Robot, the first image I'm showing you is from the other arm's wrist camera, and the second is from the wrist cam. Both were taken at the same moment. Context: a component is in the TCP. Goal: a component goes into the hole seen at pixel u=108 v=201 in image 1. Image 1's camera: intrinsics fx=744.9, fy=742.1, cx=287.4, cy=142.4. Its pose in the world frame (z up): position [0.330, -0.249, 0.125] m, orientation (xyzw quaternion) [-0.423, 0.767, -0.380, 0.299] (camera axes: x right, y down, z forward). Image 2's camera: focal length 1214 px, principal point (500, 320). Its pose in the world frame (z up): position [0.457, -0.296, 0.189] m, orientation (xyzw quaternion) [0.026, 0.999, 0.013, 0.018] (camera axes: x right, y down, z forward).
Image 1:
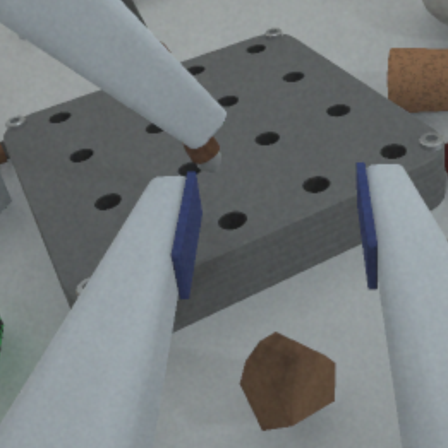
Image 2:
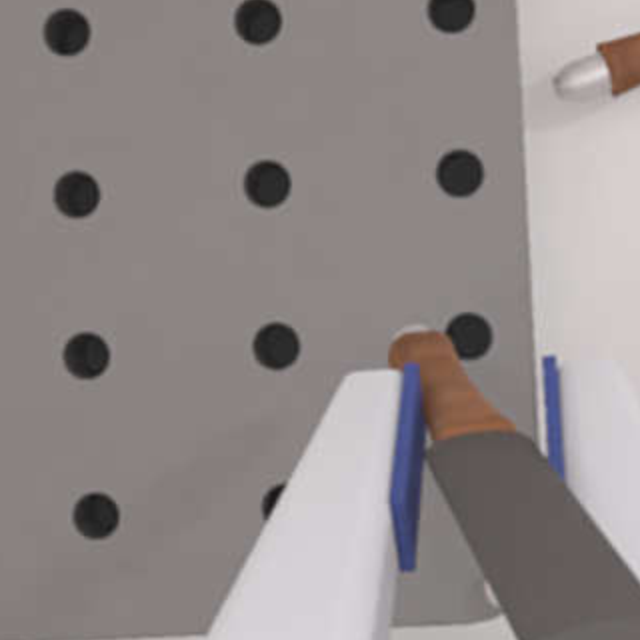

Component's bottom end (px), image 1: (213, 167)
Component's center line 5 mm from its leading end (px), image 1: (206, 155)
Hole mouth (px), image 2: (285, 507)
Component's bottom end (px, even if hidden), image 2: (409, 340)
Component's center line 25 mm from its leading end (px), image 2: (449, 402)
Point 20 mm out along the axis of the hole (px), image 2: (252, 536)
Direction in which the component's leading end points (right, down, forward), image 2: [-0.25, -0.27, 0.93]
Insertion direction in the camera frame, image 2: [0.03, -0.03, 1.00]
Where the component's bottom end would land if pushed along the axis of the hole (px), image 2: (418, 337)
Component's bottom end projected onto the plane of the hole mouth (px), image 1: (222, 205)
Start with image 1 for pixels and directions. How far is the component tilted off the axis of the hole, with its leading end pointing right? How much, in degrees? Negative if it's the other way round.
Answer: 11.5
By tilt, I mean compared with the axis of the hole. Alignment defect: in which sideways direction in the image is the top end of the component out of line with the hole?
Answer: Left
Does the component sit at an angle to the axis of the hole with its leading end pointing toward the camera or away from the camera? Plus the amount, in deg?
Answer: 18.4° away
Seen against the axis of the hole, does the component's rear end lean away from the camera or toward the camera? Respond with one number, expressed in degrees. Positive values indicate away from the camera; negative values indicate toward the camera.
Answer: -18.4
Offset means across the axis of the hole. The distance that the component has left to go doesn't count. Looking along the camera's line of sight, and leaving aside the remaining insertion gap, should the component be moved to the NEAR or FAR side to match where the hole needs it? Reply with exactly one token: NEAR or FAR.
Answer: FAR
